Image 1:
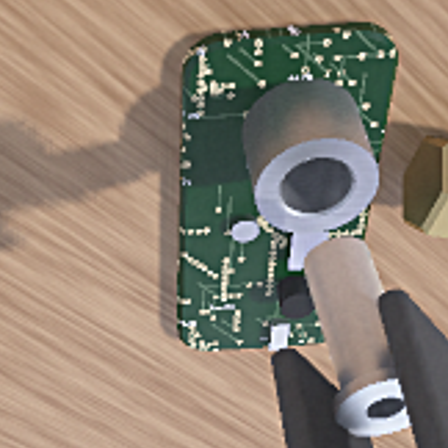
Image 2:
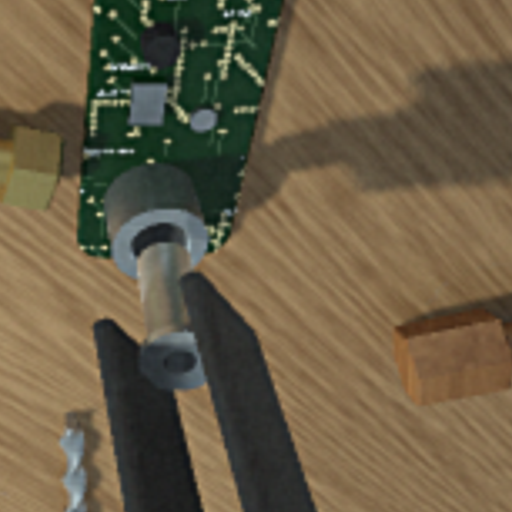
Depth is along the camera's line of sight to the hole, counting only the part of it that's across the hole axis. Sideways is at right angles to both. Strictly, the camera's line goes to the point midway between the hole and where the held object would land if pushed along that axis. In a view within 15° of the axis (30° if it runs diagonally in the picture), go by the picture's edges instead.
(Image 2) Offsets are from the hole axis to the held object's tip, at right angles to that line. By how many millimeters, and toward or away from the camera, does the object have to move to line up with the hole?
5 mm away from the camera.

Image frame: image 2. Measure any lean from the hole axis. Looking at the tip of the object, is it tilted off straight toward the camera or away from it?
Away

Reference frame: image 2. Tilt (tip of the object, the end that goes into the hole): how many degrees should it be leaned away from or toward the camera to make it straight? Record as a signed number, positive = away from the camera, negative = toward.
-5.4°

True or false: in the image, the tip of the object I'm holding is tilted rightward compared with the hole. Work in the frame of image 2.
True

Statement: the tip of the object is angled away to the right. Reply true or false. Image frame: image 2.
true
